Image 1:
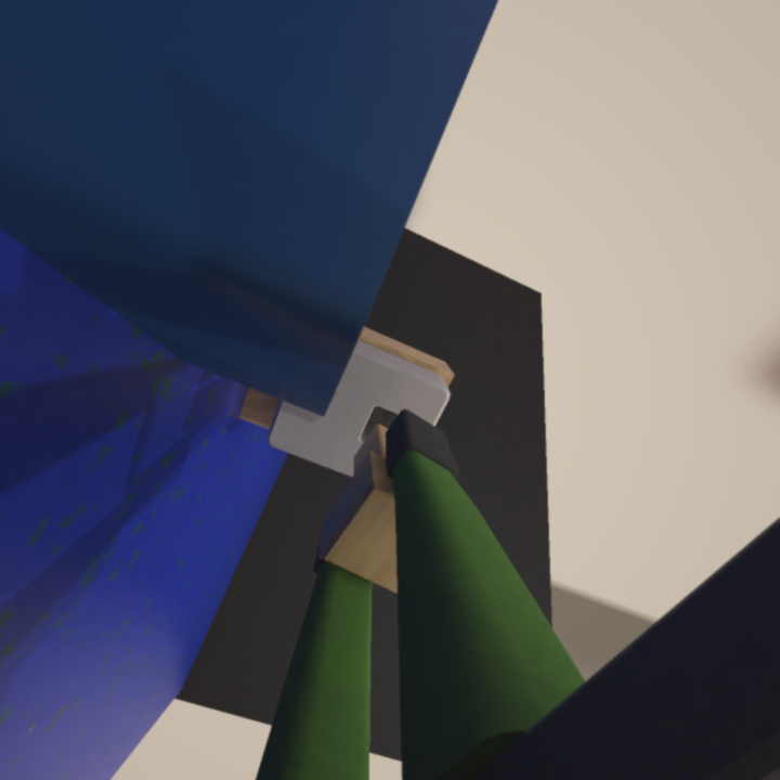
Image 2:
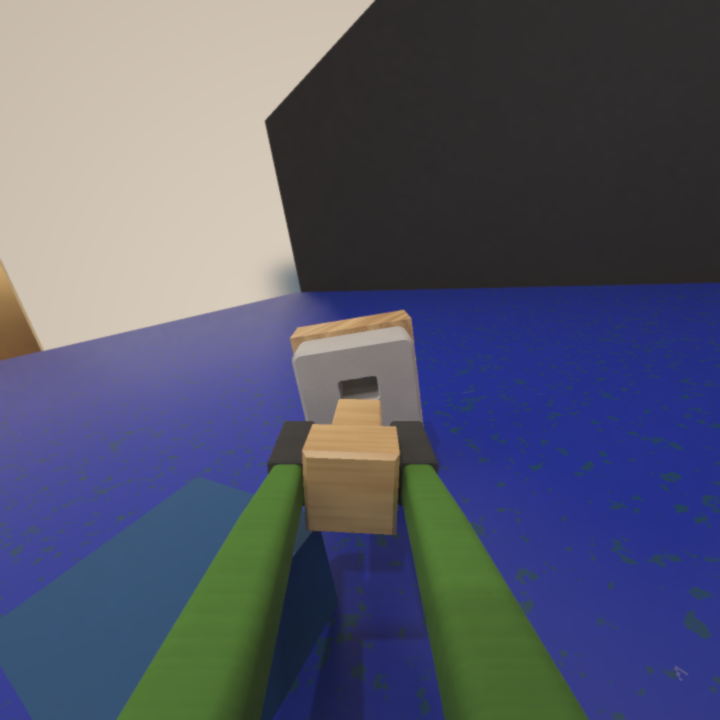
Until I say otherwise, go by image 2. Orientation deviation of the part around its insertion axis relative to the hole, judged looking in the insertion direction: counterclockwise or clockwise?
clockwise
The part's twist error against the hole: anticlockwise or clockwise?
The twist error is clockwise.
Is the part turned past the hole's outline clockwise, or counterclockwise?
clockwise
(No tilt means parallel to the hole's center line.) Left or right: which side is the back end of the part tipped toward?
Left
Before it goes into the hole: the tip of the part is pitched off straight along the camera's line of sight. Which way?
Away from the lens
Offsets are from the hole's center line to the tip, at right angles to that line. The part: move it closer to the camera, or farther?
Closer
